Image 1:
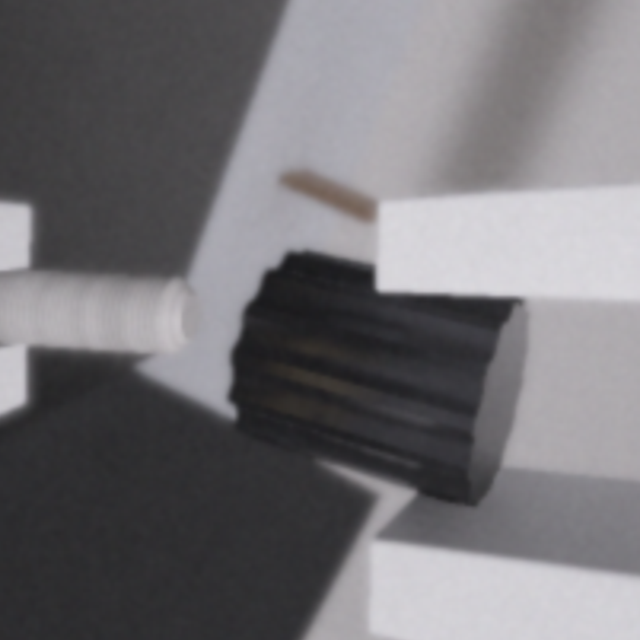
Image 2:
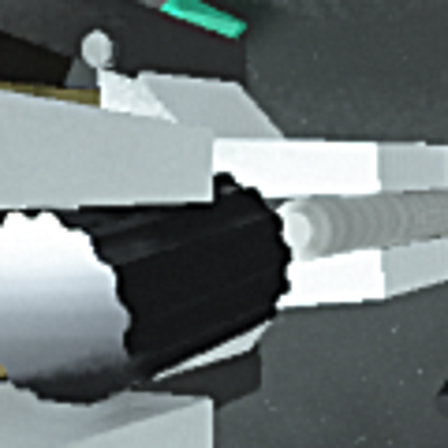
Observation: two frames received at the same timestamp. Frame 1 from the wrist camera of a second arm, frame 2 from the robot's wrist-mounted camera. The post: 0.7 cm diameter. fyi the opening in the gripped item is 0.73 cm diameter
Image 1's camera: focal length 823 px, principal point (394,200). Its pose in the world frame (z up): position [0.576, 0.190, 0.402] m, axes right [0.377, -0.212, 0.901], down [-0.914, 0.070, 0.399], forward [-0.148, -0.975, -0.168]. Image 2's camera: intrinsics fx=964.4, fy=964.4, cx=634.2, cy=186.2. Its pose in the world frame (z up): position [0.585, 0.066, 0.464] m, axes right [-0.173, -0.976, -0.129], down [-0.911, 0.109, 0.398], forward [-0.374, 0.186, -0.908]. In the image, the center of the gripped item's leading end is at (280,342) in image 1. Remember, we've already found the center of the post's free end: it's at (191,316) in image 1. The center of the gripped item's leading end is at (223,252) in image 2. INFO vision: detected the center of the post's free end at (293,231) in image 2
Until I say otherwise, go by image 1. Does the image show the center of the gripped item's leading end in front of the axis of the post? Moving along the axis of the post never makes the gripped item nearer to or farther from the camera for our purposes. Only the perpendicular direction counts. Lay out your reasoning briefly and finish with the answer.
Image 1: leading end at (280,342), post at (191,316)
Image 2: leading end at (223,252), post at (293,231)
Let g be the gap along the axis, d the offset away from image 1's camera, and s the offset downward in image 1
s ≈ 1.7 mm
In image 1 it looks 7.6 mm out along the axis: 0.9 g + 0.43 d - 0.01 s = 7.6
In image 2 it looks 6.7 mm out along the axis: 0.51 g - 0.83 d + 0.23 s = 6.7
Solving: g = 9.4 mm, d = -1.9 mm
Answer: yes
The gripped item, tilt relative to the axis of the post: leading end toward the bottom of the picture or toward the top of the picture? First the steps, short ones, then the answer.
Leading end at (280,342)
10 mm back along its center line: (388,371)
If it were straight, that would be at (395,349)
The difference has a component of 22.0 px toward the bottom of the picture
At about 12.4 px/mm, that's 22.0 / 12.4 = 1.8 mm
Its back end leans asin(1.8 / 10) = 10° that way, so its leading end points toward the top of the picture
Answer: up
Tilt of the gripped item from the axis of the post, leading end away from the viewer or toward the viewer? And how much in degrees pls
7 deg away
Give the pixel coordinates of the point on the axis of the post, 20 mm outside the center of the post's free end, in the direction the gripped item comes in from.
(408,329)
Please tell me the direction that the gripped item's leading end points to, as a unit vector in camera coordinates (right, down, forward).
[-0.92, -0.18, 0.35]
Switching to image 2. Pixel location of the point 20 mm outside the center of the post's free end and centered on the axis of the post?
(171,247)
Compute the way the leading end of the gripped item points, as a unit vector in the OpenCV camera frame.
[0.32, -0.18, 0.93]
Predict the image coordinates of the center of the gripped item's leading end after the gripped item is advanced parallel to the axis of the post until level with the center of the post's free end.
(275,244)
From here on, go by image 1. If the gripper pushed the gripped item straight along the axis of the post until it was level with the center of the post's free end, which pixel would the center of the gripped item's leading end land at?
(180,335)
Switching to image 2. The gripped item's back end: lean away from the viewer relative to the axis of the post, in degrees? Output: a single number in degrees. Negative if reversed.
9
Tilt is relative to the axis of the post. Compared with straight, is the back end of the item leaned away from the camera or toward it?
Away from the camera
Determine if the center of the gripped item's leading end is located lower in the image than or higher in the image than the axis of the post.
lower
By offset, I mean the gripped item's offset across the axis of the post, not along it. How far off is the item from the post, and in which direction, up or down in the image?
1.1 mm down
